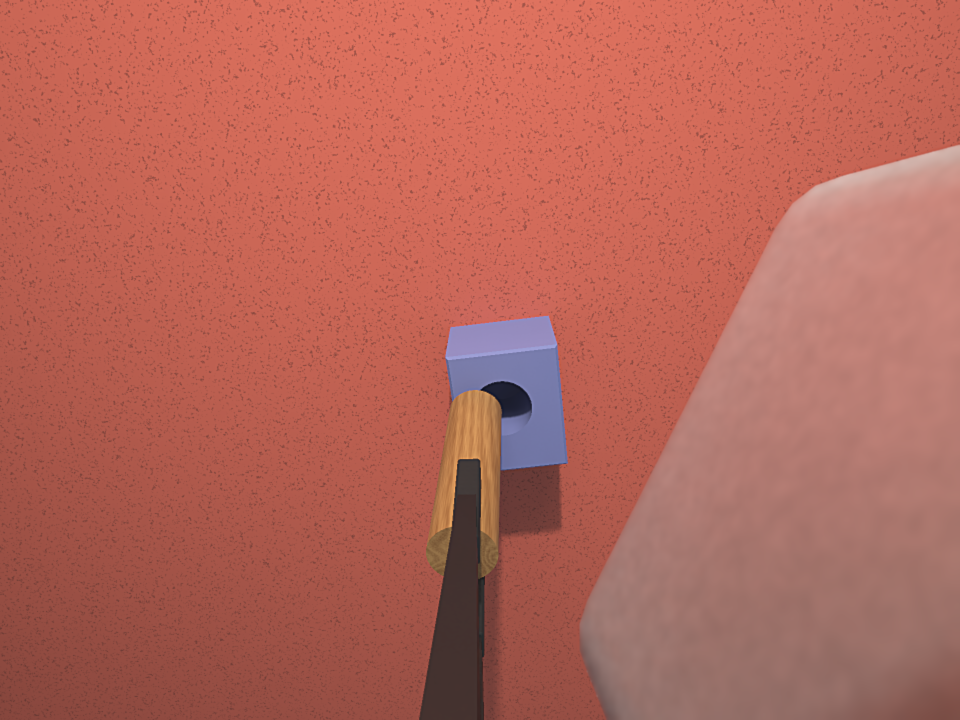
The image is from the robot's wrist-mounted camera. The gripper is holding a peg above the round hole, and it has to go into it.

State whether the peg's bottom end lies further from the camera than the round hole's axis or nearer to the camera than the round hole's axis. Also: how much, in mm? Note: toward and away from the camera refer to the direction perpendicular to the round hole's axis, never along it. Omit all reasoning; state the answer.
Further, 1.3 mm
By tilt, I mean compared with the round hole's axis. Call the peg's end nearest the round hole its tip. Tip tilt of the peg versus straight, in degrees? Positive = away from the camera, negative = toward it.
-5°
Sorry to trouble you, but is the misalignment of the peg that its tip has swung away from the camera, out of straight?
No
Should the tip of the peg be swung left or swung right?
It should be swung left.
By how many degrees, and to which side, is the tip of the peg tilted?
2° to the right
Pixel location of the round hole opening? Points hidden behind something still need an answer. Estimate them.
[502, 408]
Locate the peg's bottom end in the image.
[475, 412]
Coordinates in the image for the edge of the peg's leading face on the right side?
[501, 413]
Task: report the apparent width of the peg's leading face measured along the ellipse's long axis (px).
52 px
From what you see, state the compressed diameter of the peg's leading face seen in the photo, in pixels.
44 px
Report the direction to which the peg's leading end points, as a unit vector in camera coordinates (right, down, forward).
[0.04, -0.44, 0.90]
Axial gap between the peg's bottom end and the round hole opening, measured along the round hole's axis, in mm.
1.1 mm
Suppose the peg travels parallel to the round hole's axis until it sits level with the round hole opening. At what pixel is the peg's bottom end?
[475, 411]
